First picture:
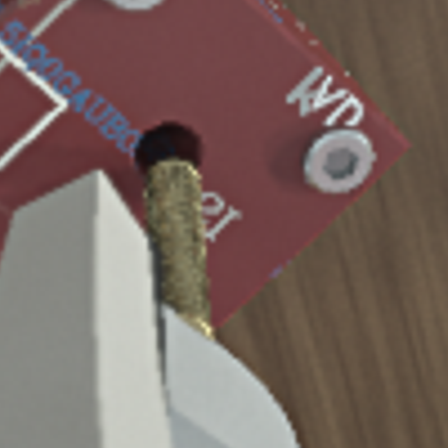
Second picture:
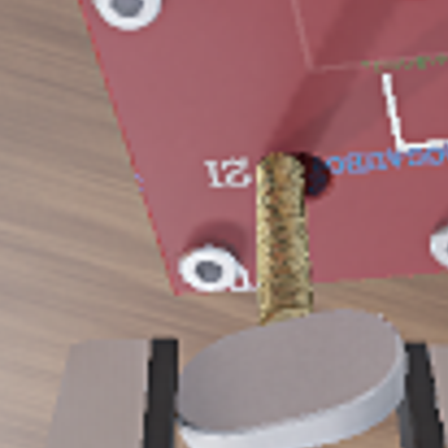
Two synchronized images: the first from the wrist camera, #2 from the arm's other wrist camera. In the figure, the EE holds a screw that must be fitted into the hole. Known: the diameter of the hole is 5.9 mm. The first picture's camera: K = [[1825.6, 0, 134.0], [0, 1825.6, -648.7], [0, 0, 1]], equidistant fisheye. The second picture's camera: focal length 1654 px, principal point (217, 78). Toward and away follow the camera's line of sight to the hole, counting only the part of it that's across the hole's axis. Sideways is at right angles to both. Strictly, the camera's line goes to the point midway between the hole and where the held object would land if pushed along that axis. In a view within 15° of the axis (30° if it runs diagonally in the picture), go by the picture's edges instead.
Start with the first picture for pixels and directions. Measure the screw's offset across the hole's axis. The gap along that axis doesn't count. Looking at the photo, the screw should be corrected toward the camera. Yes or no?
Yes
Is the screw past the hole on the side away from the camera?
Yes
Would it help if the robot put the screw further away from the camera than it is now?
No
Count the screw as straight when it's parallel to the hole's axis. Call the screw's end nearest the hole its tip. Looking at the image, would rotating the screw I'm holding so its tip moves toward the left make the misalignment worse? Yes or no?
No
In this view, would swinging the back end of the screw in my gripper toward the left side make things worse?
Yes
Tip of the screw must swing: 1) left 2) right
1
